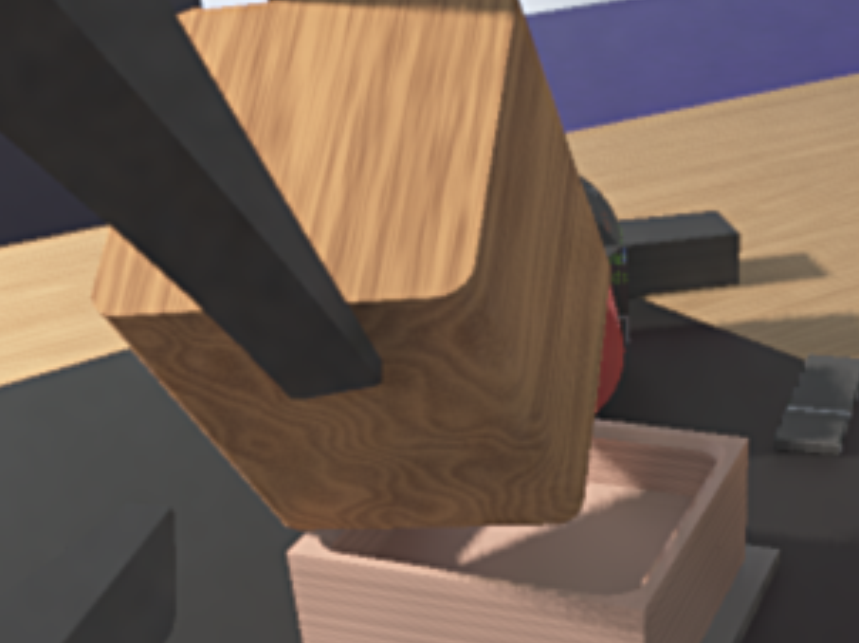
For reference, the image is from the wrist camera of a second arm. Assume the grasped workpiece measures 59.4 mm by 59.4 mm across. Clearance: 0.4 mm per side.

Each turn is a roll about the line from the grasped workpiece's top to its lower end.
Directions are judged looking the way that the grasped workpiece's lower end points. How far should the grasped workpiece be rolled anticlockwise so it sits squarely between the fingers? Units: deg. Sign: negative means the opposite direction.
9
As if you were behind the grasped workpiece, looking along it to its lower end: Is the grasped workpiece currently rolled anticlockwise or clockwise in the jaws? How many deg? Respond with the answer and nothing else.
9° clockwise
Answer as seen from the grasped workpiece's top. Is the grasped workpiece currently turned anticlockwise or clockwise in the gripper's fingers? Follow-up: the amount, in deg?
9° clockwise
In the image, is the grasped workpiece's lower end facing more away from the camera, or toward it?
away
